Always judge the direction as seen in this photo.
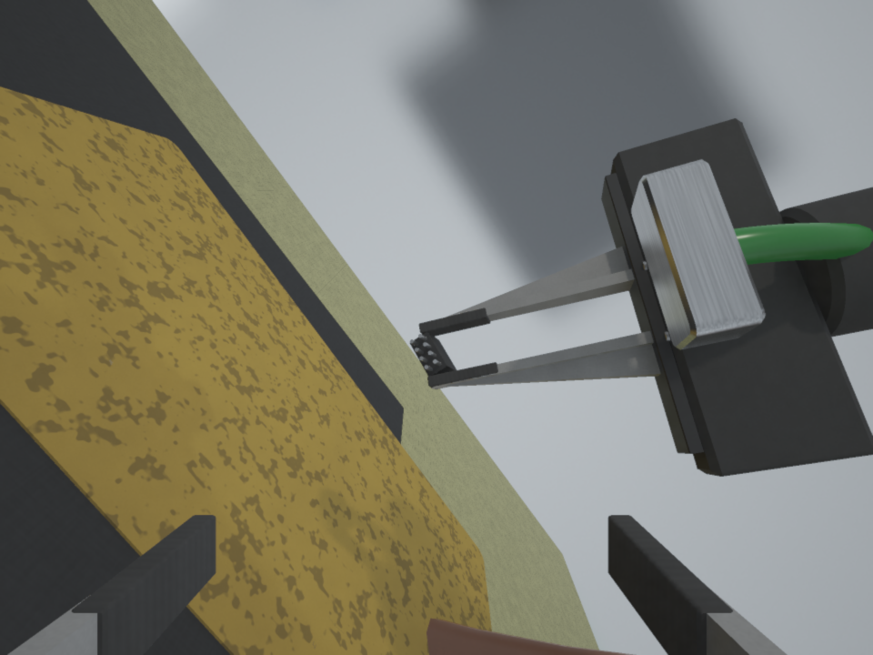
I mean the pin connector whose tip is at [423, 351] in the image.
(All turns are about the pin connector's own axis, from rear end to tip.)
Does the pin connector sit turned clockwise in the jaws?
No
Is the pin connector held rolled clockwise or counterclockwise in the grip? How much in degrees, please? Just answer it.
20.2° counterclockwise
